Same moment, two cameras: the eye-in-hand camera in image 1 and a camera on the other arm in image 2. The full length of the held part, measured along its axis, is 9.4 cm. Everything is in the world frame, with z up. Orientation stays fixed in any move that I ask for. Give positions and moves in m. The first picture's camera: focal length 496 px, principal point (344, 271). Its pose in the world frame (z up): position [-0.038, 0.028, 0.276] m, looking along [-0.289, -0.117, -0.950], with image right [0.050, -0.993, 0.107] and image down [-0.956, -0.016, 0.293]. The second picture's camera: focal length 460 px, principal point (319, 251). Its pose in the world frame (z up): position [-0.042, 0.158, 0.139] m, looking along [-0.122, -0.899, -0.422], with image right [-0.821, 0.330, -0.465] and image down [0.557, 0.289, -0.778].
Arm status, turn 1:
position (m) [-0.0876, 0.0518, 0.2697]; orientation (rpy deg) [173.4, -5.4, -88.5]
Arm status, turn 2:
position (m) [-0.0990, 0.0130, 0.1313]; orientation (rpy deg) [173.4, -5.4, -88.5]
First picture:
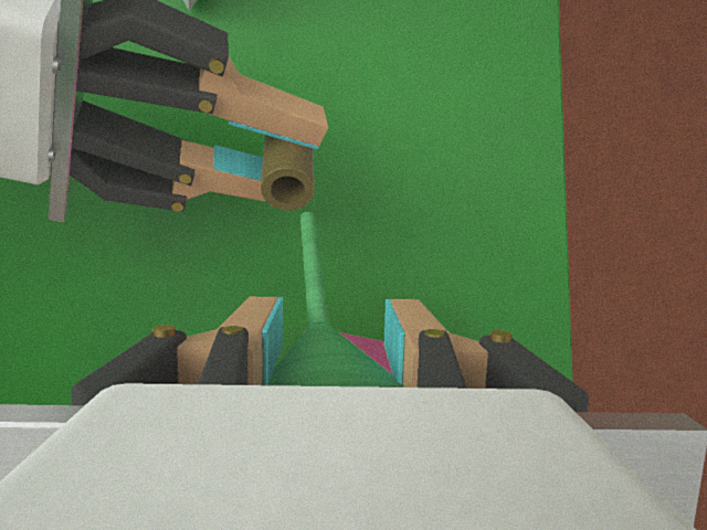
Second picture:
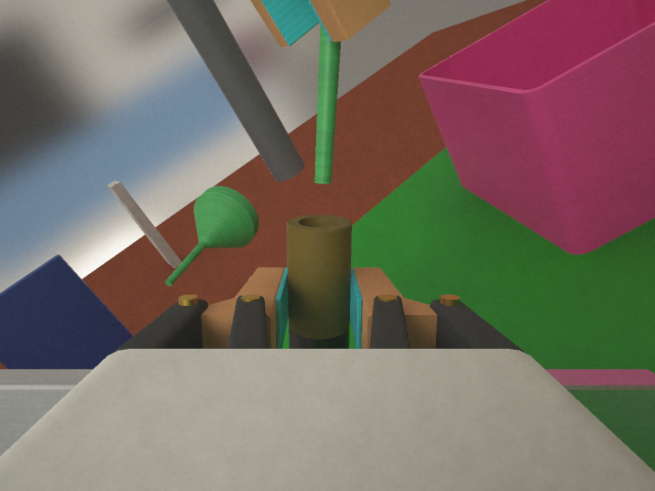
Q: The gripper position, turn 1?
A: [-0.0876, 0.0518, 0.2697]

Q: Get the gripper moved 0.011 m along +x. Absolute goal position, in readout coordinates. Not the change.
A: [-0.0880, 0.0130, 0.1313]

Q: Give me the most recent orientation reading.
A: [173.4, -5.4, -88.5]

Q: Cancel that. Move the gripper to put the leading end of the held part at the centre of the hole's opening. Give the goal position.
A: [-0.0904, 0.0204, 0.1239]
